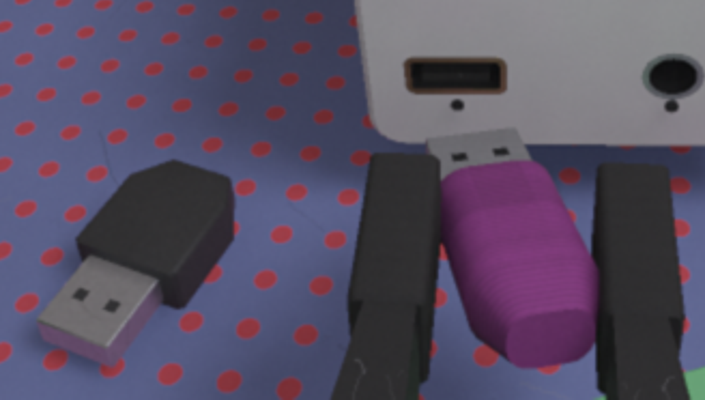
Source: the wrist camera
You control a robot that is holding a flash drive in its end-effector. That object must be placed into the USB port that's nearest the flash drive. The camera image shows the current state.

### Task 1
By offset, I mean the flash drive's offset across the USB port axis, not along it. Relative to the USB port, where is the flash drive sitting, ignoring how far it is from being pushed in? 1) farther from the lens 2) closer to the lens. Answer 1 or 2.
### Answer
2
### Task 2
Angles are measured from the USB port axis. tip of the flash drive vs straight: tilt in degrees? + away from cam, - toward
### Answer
+16°
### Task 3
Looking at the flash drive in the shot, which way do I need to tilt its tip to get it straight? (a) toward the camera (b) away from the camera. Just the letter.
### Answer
a
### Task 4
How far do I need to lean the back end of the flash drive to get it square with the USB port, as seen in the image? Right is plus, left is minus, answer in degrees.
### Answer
-14°
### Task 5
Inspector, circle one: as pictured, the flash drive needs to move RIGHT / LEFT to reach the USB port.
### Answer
Left
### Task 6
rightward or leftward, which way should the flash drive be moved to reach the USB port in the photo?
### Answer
leftward
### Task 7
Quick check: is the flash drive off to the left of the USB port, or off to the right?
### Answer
It's off to the right.
